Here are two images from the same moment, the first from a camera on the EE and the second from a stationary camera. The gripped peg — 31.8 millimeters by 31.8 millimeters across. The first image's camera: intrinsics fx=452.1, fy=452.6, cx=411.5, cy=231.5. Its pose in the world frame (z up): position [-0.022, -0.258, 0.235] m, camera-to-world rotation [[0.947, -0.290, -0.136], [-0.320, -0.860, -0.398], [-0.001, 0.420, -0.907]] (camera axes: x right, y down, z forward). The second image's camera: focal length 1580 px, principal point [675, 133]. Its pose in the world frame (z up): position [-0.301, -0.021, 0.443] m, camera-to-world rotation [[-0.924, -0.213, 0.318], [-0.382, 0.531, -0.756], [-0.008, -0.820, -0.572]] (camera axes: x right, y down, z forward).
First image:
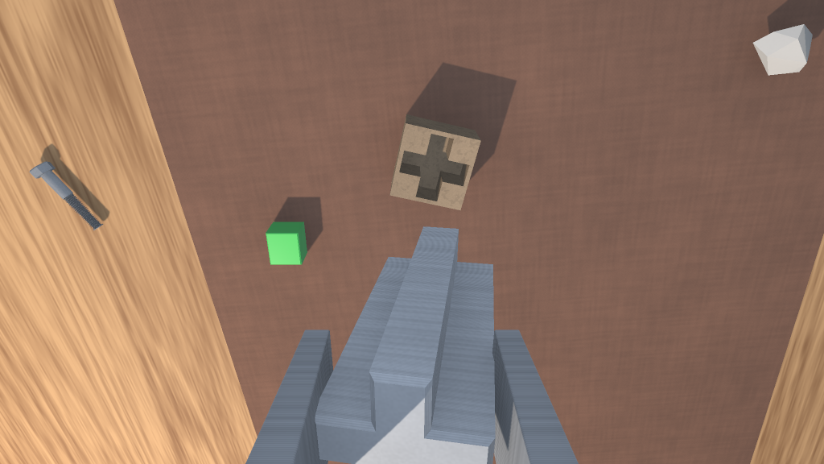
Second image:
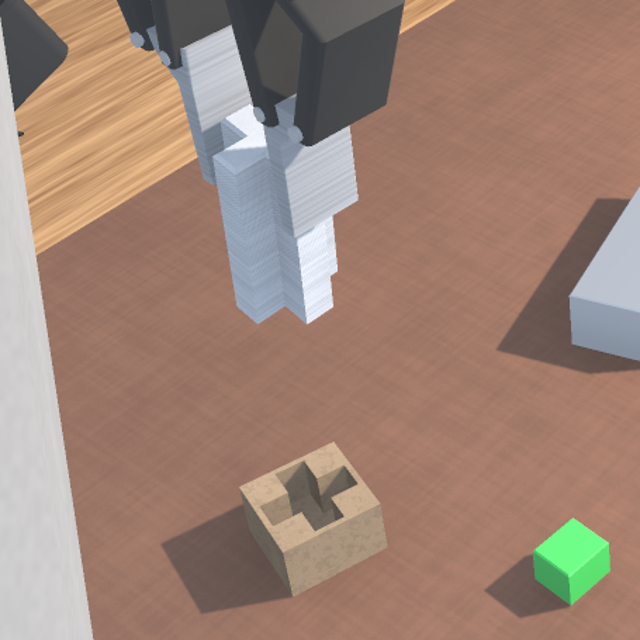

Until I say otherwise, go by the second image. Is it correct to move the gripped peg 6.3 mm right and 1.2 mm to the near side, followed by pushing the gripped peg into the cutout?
Not yet. That move goes the wrong way. Tilt the gripped peg's back end 2 degrees left and 9 degrees to the far side, pivoting on its tip. Turn it 13 degrees clockwise, as seen from its back end. Shift the gripped peg 6.3 mm left and 1.2 mm to the near side. Then guide it straight in.
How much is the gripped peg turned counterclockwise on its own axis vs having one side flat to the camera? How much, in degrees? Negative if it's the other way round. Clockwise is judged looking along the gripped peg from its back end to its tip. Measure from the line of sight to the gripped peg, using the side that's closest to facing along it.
+33
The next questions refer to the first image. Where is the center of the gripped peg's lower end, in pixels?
[439, 274]
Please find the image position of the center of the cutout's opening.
[434, 168]
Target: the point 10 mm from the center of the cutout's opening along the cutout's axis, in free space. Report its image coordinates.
[435, 175]
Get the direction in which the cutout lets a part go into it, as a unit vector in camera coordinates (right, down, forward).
[0.00, -0.42, 0.91]
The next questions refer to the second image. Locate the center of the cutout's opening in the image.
[309, 495]
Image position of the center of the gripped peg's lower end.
[288, 290]
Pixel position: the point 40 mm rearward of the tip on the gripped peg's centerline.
[277, 202]
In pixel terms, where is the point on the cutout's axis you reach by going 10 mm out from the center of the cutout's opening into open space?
[305, 475]
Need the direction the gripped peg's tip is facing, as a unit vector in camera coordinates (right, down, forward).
[-0.08, 0.73, 0.68]
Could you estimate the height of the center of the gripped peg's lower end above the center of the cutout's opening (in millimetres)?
91.2 mm
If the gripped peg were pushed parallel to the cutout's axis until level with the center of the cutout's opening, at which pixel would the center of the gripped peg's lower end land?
[326, 488]
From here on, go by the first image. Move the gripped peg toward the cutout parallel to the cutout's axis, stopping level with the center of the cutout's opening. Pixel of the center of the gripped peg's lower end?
[429, 180]
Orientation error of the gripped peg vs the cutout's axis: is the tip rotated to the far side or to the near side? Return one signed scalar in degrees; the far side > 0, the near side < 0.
+4
